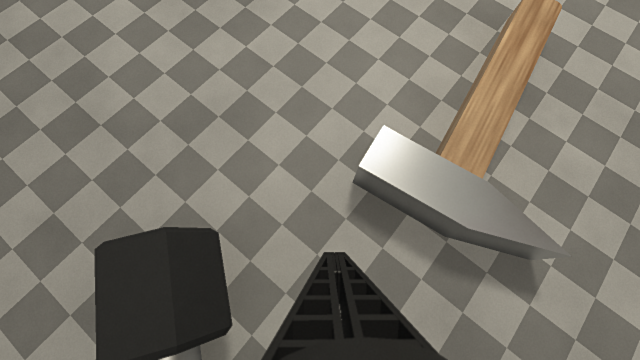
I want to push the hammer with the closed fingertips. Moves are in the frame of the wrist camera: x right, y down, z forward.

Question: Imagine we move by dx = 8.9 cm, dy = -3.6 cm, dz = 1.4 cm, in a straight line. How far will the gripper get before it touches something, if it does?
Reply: About 4.9 cm

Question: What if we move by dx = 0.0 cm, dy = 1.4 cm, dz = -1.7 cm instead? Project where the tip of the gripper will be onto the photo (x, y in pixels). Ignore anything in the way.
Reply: (336, 309)

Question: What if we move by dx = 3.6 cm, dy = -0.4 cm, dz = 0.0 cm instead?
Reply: (405, 258)

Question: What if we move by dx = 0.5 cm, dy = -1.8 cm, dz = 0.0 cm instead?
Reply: (344, 231)
